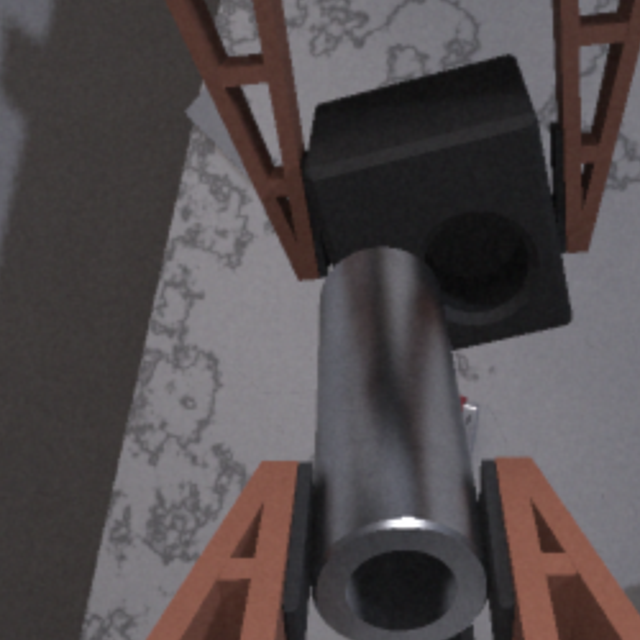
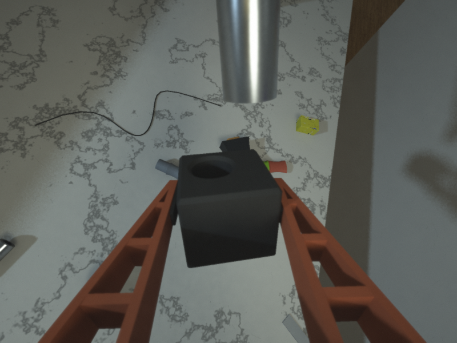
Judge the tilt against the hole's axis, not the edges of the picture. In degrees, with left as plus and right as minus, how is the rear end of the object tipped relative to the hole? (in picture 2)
+2°
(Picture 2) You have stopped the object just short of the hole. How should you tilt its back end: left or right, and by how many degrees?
Right, 2°
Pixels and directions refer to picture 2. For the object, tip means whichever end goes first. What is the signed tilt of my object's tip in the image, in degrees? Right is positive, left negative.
2°
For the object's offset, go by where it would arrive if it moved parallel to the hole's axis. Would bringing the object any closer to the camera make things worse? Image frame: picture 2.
Yes
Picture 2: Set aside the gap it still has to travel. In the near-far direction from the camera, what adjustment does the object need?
Move it farther from the camera.
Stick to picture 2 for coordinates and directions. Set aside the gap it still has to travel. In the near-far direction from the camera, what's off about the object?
It's too near the camera.
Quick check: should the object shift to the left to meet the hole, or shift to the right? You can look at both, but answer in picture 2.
It should shift to the left.
